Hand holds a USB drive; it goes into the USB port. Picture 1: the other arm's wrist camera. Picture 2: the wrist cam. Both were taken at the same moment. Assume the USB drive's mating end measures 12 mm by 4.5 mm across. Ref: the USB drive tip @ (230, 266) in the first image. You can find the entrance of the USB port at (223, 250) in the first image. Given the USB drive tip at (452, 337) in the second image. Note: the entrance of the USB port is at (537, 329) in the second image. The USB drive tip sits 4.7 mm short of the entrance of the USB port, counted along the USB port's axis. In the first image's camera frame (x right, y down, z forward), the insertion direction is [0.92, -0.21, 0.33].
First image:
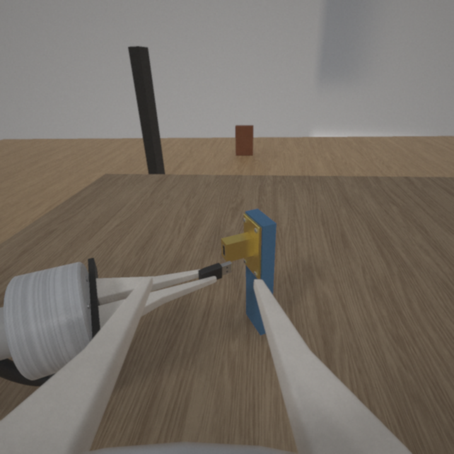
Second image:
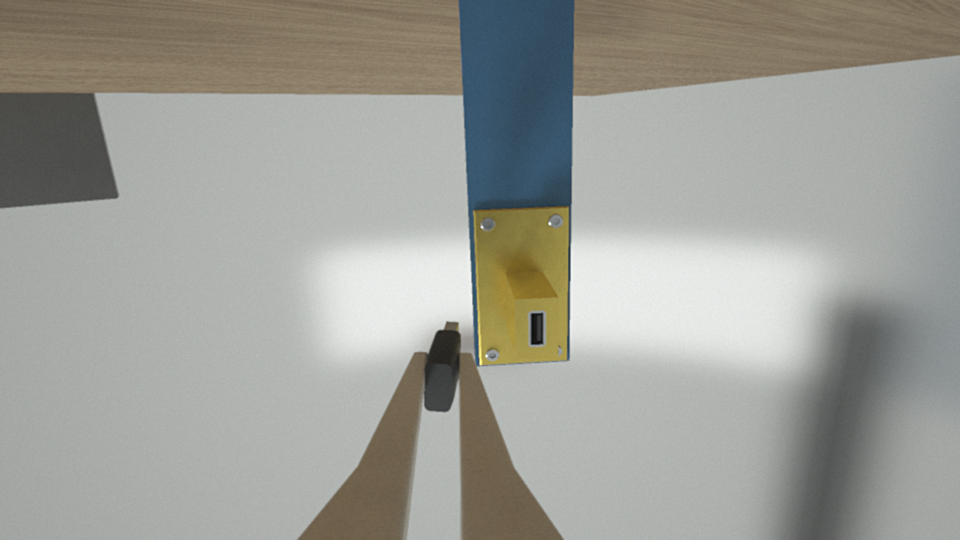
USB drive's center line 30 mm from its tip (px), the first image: (204, 276)
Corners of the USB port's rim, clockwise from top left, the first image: (222, 244), (224, 246), (225, 256), (223, 254)
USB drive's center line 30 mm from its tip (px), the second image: (440, 380)
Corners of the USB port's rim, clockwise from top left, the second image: (530, 313), (543, 312), (543, 344), (530, 345)
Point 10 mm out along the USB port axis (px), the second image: (541, 340)
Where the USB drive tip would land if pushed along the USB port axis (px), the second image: (452, 332)
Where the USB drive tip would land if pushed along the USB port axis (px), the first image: (235, 265)
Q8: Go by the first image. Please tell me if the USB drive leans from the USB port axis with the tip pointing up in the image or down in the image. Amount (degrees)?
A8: Up, 4°
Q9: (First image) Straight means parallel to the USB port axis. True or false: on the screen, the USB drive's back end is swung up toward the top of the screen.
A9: False
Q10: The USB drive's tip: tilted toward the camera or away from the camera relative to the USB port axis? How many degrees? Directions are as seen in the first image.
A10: Away, 5°
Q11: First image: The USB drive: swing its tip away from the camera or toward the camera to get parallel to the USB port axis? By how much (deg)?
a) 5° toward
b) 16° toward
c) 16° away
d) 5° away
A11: a
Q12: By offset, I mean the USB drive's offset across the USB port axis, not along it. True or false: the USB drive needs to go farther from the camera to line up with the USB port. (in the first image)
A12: True
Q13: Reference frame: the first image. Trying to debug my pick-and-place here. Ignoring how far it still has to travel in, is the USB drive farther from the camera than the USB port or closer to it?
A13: Closer
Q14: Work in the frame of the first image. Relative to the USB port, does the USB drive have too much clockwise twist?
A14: Yes.
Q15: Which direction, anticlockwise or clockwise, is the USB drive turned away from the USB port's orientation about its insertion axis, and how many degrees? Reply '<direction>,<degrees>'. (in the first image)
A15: clockwise,5
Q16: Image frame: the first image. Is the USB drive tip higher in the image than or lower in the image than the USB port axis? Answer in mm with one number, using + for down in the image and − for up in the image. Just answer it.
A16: 18.2
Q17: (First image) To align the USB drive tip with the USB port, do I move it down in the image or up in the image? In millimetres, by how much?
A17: Up, 18.2 mm
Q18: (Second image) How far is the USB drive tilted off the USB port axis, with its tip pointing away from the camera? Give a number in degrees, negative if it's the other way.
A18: 1
